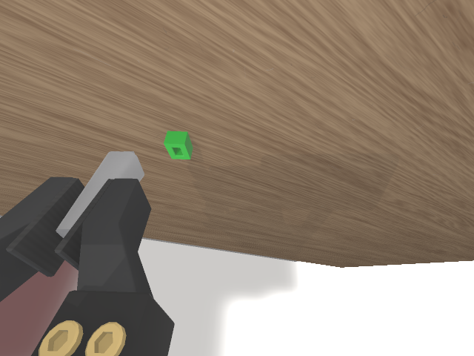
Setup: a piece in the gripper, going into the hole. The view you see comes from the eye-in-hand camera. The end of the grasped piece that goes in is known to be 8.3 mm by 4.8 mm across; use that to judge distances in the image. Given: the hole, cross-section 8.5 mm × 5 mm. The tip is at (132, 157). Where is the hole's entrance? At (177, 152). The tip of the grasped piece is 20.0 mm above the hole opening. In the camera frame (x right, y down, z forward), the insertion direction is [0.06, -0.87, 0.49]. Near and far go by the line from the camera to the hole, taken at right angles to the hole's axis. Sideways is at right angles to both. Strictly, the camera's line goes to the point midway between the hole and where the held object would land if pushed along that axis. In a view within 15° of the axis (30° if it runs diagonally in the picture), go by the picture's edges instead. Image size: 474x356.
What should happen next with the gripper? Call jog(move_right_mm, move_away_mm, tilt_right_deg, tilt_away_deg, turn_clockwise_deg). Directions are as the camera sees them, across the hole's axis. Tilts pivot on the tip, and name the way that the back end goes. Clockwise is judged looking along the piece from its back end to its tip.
jog(21.5, 13.1, 7, 17, 0)
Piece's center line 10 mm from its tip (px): (122, 170)
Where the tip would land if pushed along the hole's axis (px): (143, 127)
